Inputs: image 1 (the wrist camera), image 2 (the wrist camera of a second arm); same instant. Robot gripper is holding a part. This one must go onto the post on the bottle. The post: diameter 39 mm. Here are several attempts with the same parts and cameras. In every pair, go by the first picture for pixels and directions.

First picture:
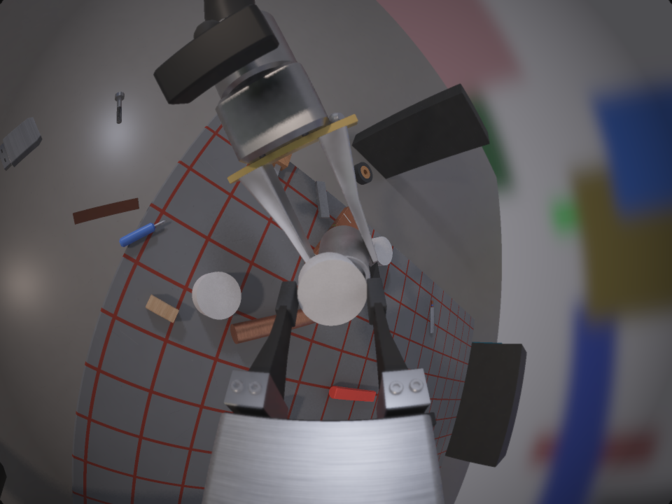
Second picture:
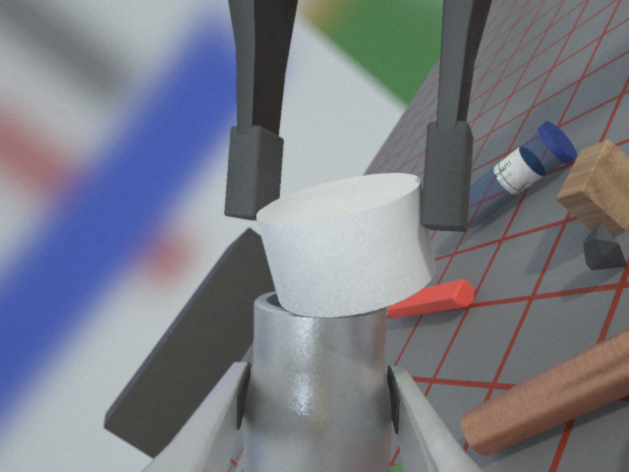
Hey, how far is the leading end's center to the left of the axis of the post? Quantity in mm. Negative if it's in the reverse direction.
11.5
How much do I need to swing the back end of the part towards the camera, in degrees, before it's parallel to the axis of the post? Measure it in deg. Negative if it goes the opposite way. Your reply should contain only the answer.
-17
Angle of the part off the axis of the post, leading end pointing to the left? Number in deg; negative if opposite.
8
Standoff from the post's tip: 7.1 mm

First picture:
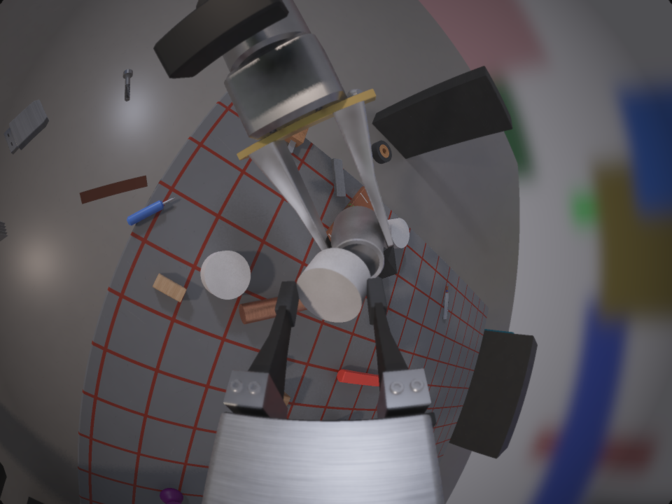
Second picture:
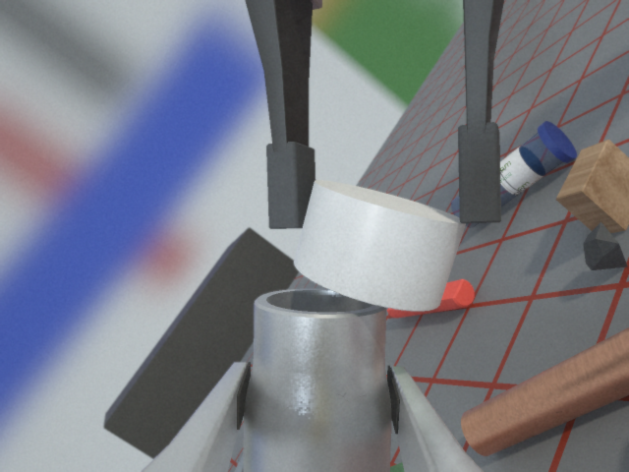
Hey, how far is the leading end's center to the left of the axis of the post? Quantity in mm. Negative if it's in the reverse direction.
11.3
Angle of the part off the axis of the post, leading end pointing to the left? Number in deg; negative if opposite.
-15
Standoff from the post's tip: 5.7 mm

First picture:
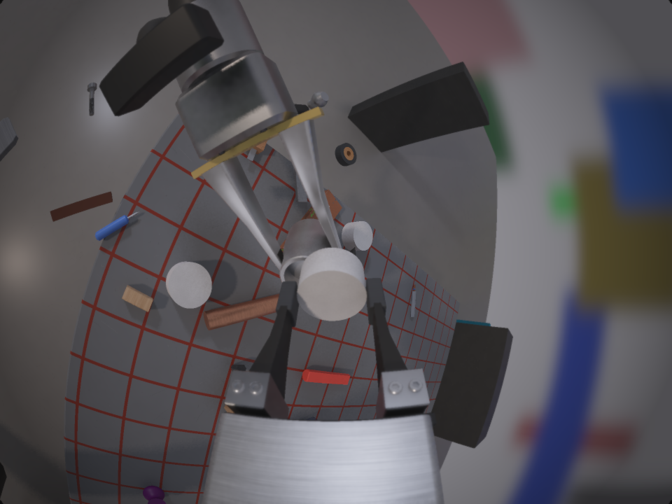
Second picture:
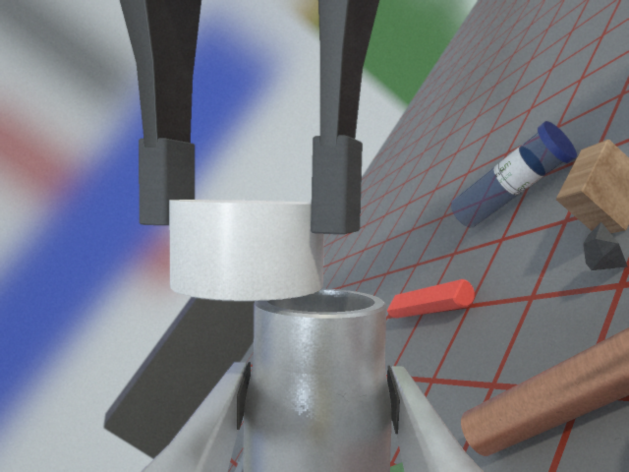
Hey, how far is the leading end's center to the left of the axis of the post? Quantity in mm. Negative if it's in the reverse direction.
-19.6
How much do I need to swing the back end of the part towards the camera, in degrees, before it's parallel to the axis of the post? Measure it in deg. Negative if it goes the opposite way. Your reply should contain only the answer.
0
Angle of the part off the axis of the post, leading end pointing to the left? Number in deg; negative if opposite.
0
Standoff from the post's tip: 3.6 mm

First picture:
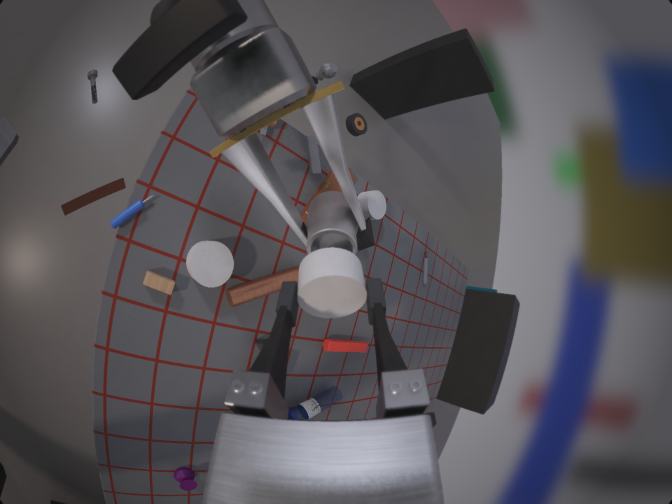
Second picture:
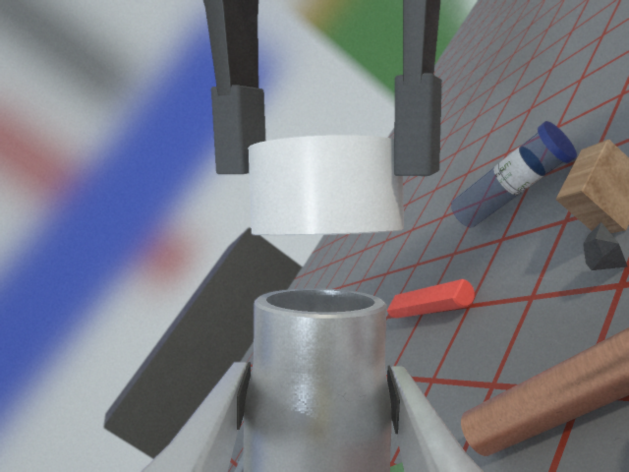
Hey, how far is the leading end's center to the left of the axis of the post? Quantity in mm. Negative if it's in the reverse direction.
0.5
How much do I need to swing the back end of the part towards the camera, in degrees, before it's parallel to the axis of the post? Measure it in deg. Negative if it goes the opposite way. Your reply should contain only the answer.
1
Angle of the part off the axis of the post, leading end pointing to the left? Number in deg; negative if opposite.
4
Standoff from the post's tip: 20.1 mm
